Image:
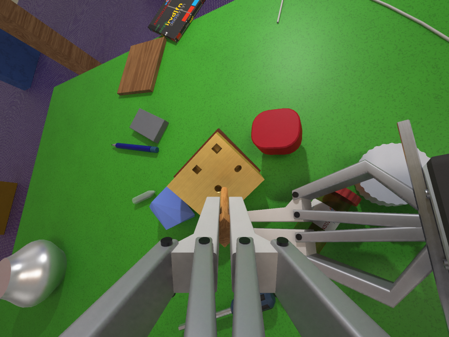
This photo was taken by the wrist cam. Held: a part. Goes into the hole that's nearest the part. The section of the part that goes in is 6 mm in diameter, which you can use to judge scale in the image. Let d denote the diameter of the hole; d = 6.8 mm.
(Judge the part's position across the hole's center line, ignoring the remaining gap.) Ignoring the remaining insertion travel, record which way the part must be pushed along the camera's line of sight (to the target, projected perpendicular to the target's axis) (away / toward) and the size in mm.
Away, 4.2 mm

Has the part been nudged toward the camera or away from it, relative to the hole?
Toward it

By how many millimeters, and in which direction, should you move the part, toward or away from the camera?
4.2 mm away from the camera

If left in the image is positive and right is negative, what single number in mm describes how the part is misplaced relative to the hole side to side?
-6.0 mm

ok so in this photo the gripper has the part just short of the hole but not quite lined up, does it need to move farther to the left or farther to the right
farther to the left

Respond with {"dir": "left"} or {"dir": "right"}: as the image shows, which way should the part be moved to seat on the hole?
{"dir": "left"}
